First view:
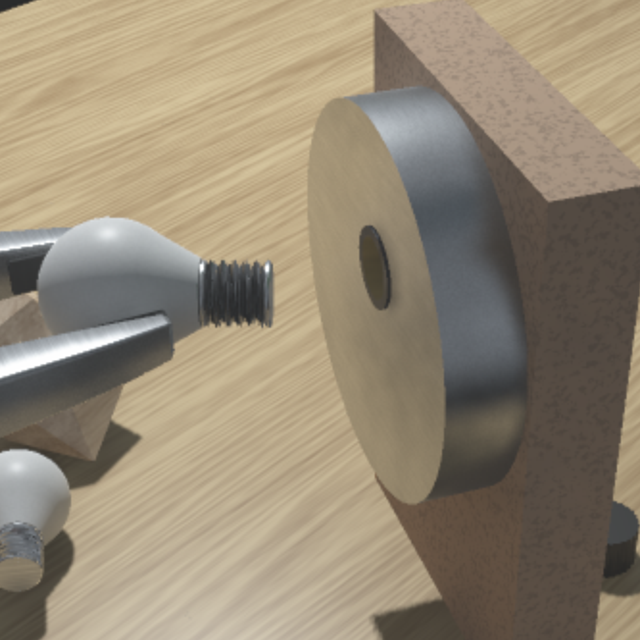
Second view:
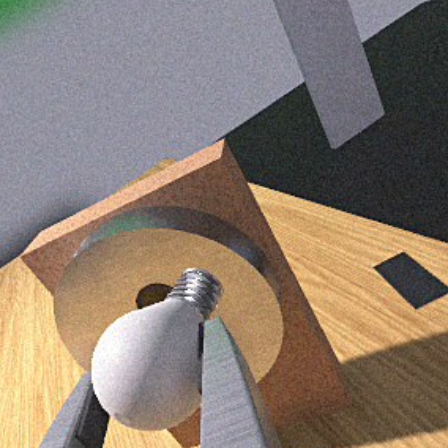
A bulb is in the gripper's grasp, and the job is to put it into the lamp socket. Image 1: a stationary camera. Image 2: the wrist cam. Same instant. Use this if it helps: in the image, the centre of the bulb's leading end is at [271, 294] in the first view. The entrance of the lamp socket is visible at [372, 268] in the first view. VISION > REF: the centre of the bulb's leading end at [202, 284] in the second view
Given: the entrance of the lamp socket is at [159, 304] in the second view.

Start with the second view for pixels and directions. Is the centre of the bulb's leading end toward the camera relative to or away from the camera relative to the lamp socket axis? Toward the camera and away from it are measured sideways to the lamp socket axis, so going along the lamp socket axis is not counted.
Toward

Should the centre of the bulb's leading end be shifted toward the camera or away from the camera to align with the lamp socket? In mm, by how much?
Away, 48.1 mm

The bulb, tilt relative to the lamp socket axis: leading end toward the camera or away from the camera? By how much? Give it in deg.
Toward, 13.4°

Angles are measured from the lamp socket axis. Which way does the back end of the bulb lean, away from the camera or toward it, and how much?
Away from the camera, 13.4 degrees.

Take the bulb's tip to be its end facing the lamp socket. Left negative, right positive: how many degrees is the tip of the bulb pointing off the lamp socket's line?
15.1°

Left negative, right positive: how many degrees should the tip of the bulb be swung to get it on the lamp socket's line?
-15.1°

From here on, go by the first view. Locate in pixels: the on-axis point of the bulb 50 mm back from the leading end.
[65, 291]

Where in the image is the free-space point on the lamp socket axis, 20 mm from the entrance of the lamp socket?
[305, 280]

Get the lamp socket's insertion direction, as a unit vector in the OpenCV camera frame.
[0.93, -0.21, 0.30]

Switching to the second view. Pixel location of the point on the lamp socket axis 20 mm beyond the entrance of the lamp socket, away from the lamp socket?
[152, 331]

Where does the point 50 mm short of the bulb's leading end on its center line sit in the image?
[133, 400]

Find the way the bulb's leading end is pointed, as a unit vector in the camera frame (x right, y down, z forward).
[0.40, -0.63, 0.67]

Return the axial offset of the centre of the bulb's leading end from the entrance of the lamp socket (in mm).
41.5 mm

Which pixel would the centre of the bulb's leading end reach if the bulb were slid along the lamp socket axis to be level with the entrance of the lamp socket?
[211, 229]

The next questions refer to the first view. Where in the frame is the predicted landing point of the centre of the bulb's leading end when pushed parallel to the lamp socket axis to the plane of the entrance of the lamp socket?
[430, 264]

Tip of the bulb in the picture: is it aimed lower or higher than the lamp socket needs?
lower
